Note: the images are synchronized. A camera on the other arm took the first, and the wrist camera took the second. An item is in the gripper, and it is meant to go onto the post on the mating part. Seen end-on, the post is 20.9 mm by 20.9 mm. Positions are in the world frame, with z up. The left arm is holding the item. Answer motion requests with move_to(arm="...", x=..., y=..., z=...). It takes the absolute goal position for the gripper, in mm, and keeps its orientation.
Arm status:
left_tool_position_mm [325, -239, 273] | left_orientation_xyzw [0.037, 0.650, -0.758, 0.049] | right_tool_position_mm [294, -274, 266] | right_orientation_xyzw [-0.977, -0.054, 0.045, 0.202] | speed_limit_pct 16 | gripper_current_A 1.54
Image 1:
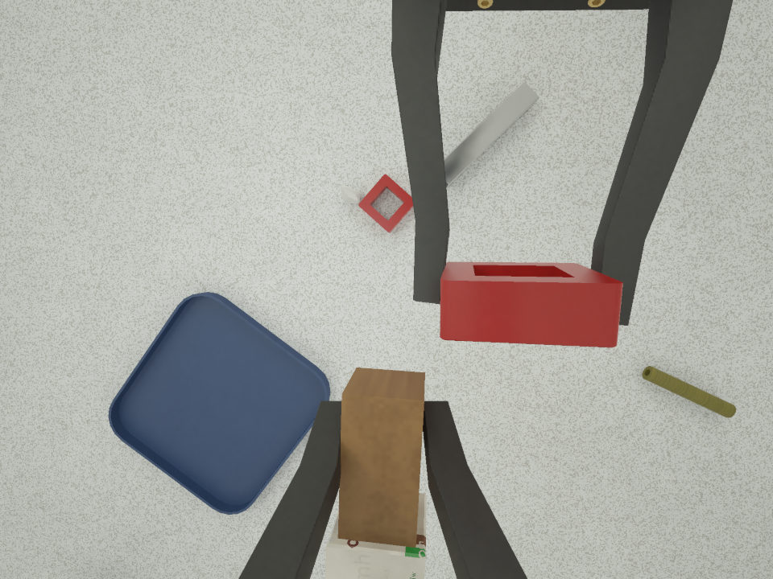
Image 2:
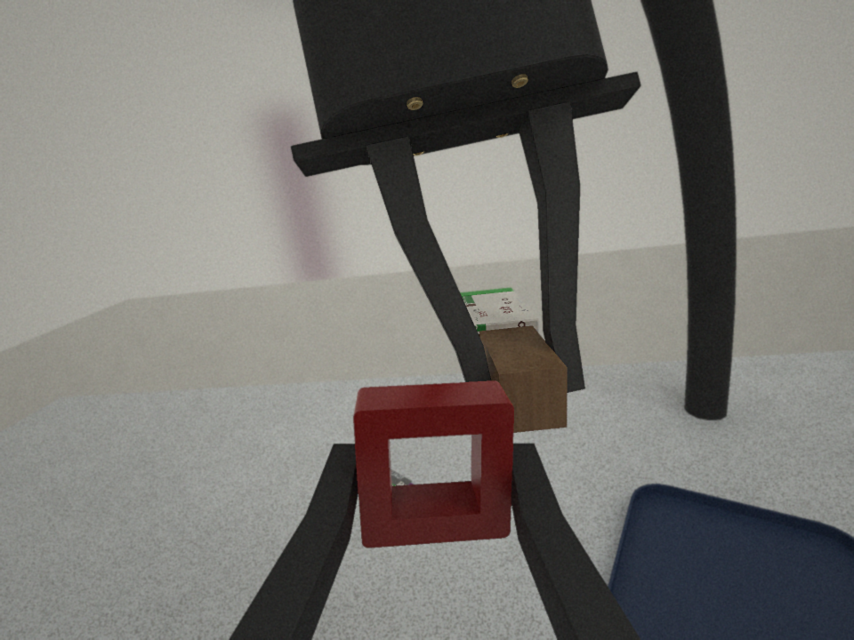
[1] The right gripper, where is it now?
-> [294, -274, 266]
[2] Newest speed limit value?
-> 16%
